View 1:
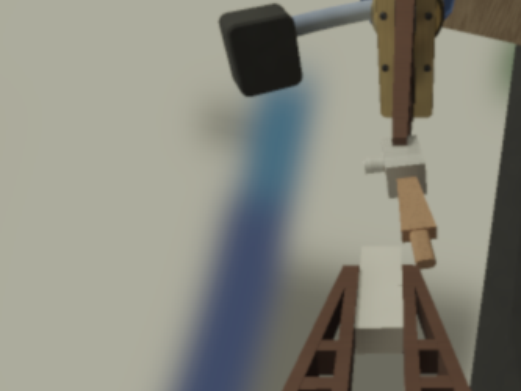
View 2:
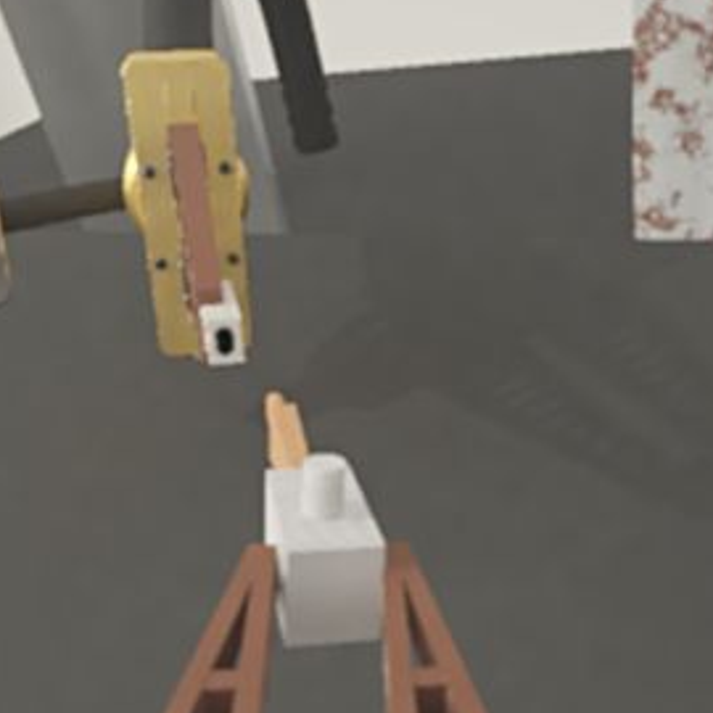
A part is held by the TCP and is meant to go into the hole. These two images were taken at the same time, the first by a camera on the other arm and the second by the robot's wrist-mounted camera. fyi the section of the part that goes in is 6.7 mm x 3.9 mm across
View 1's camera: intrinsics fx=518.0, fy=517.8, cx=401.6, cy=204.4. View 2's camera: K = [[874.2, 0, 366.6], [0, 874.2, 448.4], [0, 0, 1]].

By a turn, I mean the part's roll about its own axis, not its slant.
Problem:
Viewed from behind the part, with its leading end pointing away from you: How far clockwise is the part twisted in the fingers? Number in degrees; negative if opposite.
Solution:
2.7
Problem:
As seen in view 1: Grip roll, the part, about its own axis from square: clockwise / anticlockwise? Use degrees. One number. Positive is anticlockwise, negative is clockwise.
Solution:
2.7
